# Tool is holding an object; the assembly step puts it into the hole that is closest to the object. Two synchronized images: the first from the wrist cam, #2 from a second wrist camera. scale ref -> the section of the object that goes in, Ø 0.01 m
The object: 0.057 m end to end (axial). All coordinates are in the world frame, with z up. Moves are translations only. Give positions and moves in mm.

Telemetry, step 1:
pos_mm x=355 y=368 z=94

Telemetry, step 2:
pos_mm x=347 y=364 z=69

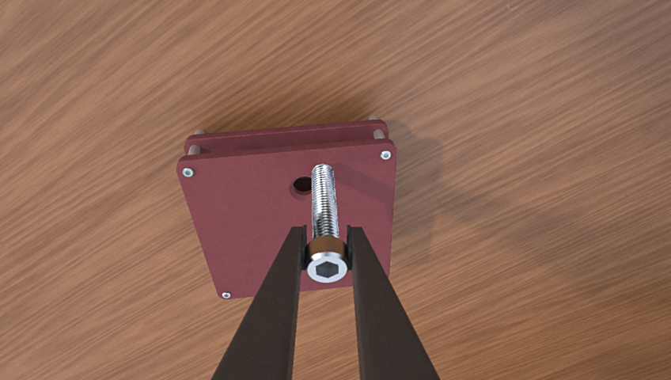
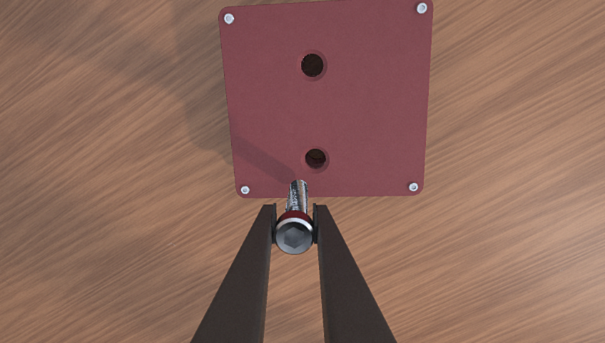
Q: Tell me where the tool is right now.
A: x=347 y=364 z=69
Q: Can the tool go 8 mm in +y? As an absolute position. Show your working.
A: Now at x=347 y=364 z=69
Move by x=0 y=8 z=0
x: 347 + 0 = 347
y: 364 + 8 = 372
z: 69 + 0 = 69
So: x=347 y=372 z=69
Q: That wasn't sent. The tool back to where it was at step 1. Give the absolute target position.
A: x=355 y=368 z=94
